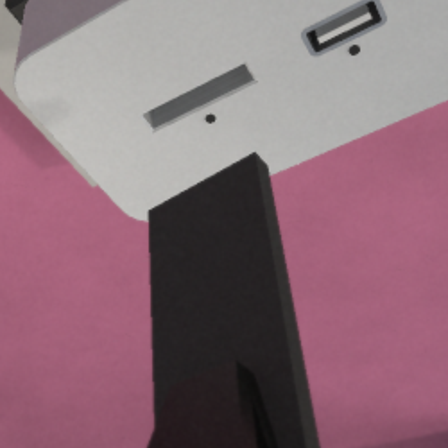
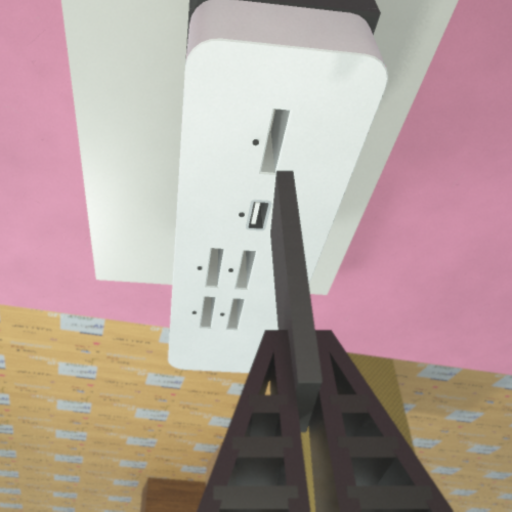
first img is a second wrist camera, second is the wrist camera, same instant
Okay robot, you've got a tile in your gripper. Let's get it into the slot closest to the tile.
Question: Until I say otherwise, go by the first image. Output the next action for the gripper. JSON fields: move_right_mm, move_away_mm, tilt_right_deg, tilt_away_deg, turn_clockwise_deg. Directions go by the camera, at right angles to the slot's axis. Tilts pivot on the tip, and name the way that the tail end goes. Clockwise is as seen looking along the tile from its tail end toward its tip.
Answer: {"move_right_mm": 0.0, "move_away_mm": 0.0, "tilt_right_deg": 0, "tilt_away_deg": 0, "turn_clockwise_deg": 6}
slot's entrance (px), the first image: (197, 99)
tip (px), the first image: (206, 188)
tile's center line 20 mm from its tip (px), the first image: (215, 279)
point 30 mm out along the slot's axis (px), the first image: (208, 211)
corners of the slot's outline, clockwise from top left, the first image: (141, 116), (244, 65), (254, 81), (153, 130)
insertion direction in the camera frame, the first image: [0.00, -0.74, 0.67]
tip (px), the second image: (281, 203)
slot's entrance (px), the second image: (274, 143)
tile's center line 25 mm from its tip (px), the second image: (289, 283)
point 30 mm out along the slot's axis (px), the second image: (282, 219)
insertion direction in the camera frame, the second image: [0.00, -0.74, 0.67]
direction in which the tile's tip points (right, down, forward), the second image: [0.00, -0.74, 0.67]
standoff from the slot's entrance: 24 mm
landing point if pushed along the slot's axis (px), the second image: (274, 143)
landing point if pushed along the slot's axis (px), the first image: (196, 99)
